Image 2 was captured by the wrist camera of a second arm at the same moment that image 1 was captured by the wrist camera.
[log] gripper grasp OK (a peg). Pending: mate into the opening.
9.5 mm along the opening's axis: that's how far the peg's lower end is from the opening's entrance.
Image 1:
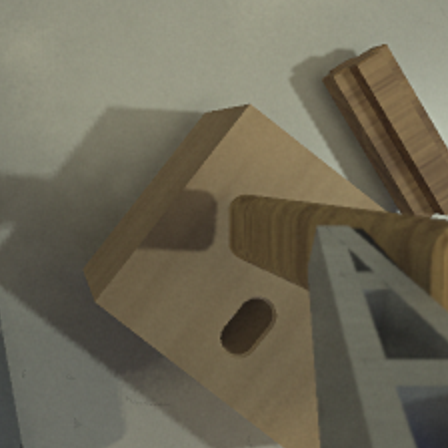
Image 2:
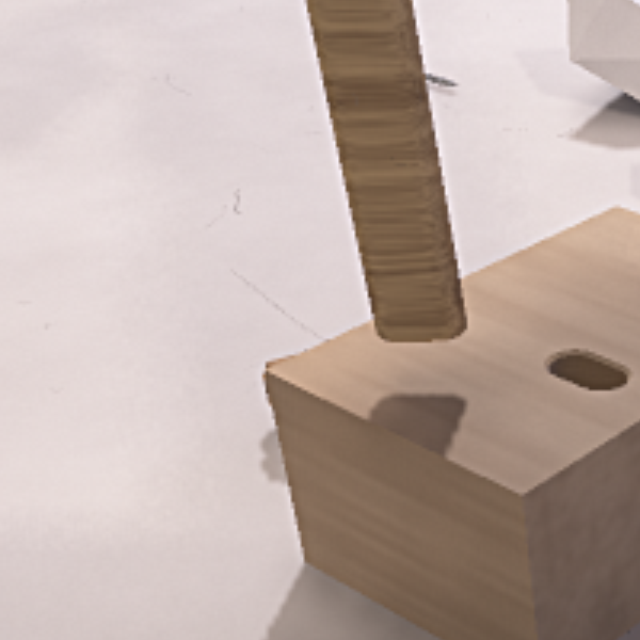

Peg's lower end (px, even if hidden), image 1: (244, 226)
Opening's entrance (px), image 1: (247, 327)
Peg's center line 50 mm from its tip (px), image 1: (347, 256)
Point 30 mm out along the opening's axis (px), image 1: (297, 371)
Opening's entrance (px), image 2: (587, 369)
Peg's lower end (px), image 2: (423, 332)
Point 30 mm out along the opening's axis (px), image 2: (576, 208)
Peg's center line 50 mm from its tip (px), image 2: (365, 34)
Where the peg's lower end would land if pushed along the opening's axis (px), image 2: (430, 382)
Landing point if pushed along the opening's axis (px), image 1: (231, 221)
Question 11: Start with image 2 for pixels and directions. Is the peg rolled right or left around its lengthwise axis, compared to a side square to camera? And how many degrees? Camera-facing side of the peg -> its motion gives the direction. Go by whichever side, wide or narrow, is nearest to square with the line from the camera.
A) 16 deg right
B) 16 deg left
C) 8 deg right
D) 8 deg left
B
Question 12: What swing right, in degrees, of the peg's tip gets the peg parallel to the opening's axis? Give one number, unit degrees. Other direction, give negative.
-2
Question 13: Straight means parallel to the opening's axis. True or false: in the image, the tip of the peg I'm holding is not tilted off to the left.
True
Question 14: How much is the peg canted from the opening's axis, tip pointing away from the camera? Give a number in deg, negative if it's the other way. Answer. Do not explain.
+1
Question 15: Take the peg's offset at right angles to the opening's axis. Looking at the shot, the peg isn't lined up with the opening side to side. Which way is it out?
Left
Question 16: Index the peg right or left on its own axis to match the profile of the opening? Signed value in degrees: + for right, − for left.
-38
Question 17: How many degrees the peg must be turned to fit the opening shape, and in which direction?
38° clockwise
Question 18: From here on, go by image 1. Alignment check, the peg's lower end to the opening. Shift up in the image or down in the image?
Down
